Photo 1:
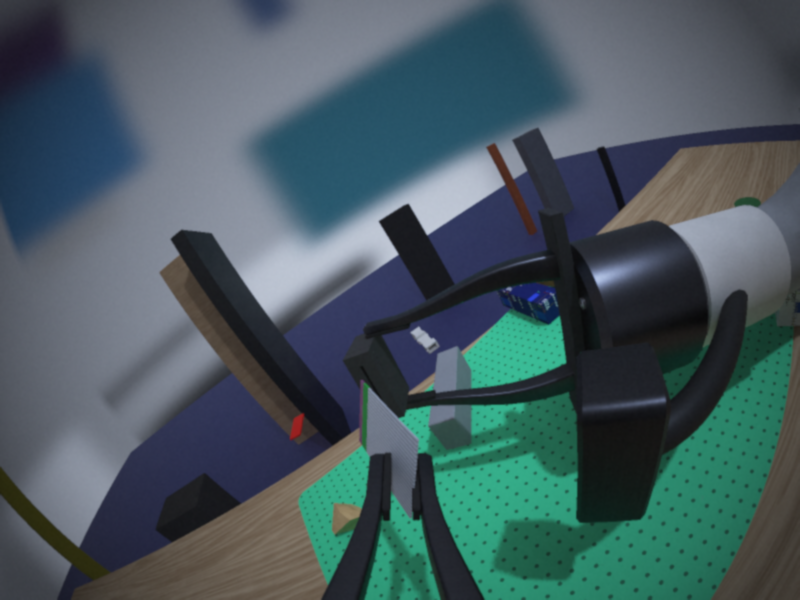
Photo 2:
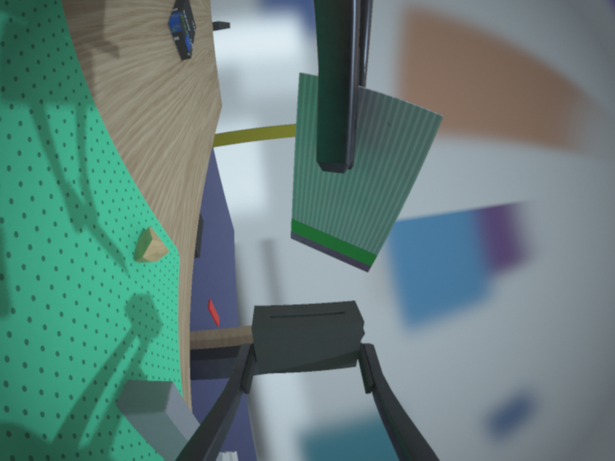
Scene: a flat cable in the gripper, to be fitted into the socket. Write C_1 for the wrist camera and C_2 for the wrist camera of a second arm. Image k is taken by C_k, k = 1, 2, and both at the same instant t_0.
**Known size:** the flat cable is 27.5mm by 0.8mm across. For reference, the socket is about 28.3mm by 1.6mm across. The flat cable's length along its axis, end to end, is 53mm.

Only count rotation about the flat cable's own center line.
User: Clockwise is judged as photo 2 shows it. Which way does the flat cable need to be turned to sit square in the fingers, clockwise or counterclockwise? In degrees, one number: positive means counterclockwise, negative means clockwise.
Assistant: 4

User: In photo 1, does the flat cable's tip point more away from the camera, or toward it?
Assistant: Away

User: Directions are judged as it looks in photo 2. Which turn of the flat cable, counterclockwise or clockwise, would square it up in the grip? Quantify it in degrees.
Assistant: Counterclockwise, 4°
